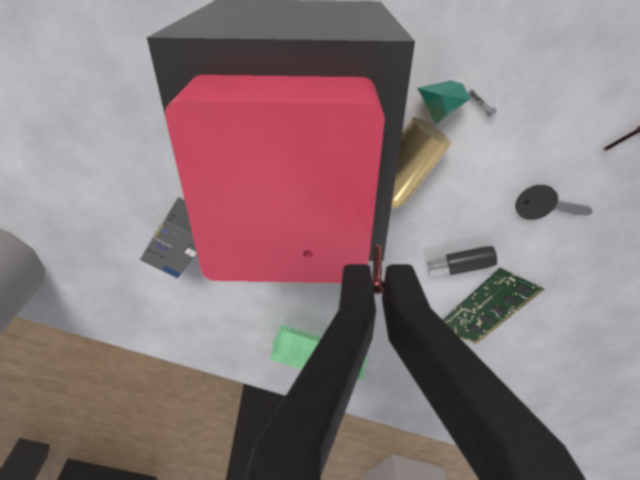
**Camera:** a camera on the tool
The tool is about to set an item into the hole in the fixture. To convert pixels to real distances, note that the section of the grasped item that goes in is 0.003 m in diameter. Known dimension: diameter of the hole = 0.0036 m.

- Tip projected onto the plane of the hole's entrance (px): [377, 247]
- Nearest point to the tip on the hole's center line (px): [307, 254]
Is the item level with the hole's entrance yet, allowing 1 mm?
Yes
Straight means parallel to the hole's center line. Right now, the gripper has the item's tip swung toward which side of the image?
Right
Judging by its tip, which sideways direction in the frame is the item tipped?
Right
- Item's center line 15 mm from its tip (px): [377, 273]
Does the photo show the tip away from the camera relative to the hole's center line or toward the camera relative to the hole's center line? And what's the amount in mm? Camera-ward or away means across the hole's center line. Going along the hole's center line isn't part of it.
2 mm toward
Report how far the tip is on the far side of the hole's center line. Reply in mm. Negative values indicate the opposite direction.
-2
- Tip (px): [377, 247]
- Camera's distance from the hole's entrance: 14.1 cm
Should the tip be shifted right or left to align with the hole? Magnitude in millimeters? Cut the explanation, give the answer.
25 mm left
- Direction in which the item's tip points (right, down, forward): [0.14, -0.54, 0.83]
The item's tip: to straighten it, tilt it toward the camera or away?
Toward, by 5°.
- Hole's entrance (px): [307, 254]
